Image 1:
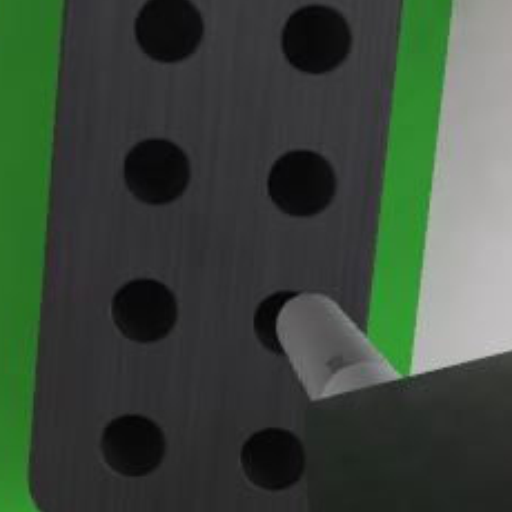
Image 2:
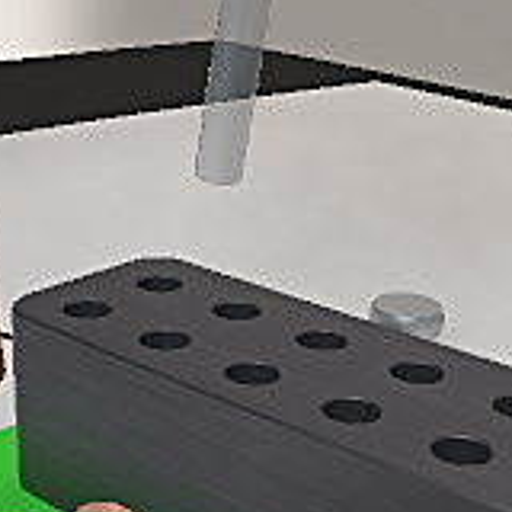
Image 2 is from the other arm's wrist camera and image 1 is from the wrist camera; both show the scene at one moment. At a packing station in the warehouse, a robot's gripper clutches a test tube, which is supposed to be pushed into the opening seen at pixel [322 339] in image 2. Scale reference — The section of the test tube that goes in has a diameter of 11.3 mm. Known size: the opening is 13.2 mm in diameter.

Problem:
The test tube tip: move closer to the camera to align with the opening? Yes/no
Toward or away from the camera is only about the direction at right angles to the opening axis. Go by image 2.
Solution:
no
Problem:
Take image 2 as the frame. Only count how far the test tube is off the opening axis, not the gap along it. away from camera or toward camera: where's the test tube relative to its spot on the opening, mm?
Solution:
toward camera, 10.3 mm
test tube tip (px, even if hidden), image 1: (310, 326)
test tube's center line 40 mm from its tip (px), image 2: (244, 12)
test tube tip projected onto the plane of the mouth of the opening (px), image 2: (210, 349)
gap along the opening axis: 43.8 mm
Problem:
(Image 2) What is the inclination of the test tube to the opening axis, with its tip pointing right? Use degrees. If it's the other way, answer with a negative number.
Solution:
-5
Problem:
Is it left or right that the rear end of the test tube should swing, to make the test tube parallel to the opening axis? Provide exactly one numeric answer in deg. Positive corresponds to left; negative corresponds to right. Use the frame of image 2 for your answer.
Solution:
5
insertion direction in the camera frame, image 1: [0.08, -0.12, 0.99]
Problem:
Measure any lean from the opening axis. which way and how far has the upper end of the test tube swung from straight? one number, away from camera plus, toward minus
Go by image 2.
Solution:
-2°
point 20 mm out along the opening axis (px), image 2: (327, 266)
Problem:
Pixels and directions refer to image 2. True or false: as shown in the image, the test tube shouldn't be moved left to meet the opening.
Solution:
True
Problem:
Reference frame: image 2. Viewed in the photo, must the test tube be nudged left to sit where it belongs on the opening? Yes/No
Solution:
No
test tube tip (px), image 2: (217, 178)
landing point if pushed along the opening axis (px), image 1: (275, 263)
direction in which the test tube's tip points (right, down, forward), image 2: [-0.19, 0.93, 0.32]
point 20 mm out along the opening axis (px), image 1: (160, 190)
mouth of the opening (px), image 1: (156, 172)
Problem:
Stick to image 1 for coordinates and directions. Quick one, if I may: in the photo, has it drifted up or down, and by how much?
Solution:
Down, 18.1 mm
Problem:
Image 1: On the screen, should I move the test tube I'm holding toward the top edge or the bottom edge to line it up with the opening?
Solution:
top
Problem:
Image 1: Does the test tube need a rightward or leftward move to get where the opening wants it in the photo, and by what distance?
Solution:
Leftward, 24.0 mm
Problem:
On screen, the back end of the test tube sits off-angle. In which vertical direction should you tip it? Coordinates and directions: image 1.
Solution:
Down
